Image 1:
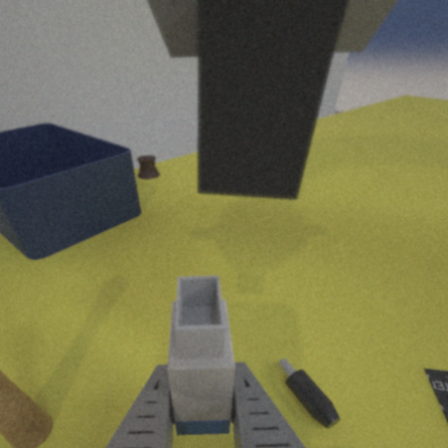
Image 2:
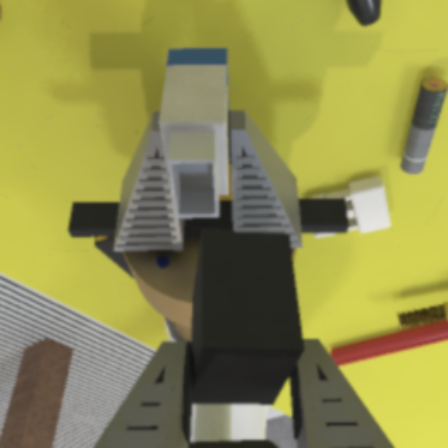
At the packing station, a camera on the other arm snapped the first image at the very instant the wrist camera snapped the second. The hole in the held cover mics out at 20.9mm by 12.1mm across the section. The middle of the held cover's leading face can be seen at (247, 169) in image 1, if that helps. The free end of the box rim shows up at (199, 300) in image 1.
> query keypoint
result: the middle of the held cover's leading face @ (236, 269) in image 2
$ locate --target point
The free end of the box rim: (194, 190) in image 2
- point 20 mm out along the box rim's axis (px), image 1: (196, 227)
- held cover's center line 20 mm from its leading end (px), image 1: (263, 35)
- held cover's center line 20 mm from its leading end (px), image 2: (241, 357)
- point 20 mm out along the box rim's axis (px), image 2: (190, 250)
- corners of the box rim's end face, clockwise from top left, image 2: (167, 160), (215, 159), (218, 217), (176, 217)
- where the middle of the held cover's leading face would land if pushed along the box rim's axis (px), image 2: (235, 173)
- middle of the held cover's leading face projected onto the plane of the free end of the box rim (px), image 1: (238, 285)
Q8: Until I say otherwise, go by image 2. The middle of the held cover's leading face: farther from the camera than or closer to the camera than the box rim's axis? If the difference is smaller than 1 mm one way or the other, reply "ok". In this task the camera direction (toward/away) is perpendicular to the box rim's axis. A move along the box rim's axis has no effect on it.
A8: closer
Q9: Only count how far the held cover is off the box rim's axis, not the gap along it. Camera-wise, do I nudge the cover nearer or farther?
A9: farther
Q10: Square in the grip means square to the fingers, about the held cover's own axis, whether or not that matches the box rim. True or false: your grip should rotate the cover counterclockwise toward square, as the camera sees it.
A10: True
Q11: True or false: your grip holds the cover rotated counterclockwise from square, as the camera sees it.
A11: False
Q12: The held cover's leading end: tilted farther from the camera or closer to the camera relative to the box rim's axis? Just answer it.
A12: closer
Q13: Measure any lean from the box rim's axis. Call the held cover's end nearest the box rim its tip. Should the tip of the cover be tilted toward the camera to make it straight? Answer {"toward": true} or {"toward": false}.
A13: {"toward": false}
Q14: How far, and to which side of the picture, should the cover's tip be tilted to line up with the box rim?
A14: 1.9° to the right
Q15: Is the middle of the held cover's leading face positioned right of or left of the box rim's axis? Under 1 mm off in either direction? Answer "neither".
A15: right
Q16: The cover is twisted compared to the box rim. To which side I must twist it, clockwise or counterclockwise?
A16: Counterclockwise
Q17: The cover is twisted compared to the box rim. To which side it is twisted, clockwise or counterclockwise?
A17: Clockwise
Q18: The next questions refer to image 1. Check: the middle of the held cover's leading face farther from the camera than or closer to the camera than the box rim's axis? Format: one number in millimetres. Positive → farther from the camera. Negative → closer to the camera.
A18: 6.3
